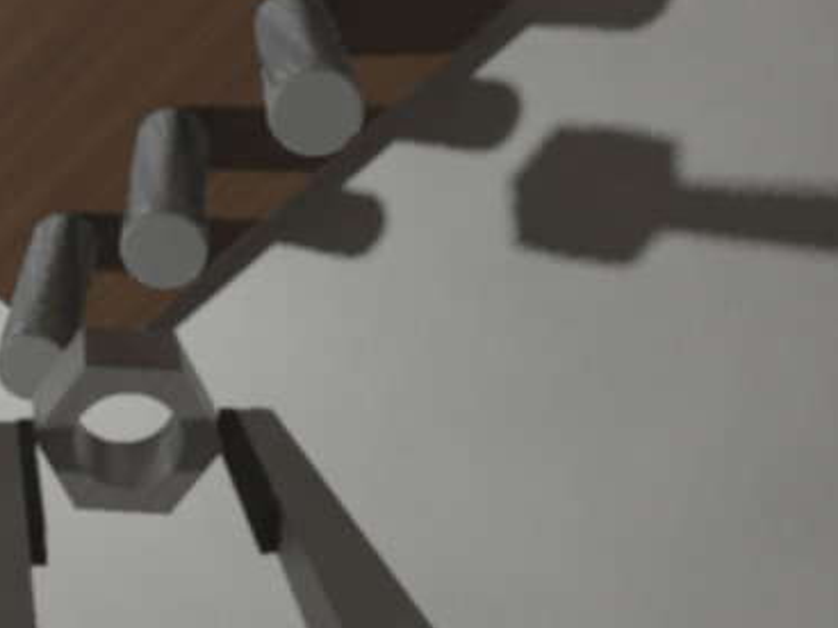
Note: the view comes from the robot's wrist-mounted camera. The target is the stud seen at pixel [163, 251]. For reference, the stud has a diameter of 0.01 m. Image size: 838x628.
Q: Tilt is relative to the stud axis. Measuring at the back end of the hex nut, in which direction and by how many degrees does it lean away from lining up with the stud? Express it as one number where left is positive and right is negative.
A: -6.6°
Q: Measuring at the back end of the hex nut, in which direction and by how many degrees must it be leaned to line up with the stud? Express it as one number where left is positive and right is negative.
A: +6.6°
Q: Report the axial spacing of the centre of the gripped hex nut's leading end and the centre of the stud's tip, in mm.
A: 17.6 mm
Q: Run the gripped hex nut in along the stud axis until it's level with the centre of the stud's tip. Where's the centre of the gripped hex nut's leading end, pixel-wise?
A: [133, 314]
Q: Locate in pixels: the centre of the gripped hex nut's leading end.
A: [123, 397]
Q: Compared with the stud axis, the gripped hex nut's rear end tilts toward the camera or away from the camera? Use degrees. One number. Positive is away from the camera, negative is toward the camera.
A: -3.9
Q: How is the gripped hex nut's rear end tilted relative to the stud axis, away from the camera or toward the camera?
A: toward
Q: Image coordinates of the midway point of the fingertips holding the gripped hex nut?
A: [125, 430]
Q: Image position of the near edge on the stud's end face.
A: [167, 213]
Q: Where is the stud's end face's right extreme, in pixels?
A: [206, 255]
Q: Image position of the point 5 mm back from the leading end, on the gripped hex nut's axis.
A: [126, 423]
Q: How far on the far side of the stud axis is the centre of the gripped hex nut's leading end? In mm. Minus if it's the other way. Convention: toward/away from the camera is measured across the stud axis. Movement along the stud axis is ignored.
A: +8.6
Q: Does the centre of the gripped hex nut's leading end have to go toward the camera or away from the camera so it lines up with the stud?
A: toward
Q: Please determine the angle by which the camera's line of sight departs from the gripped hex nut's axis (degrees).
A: 30.2 degrees
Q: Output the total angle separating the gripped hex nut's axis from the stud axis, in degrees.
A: 7.7 degrees
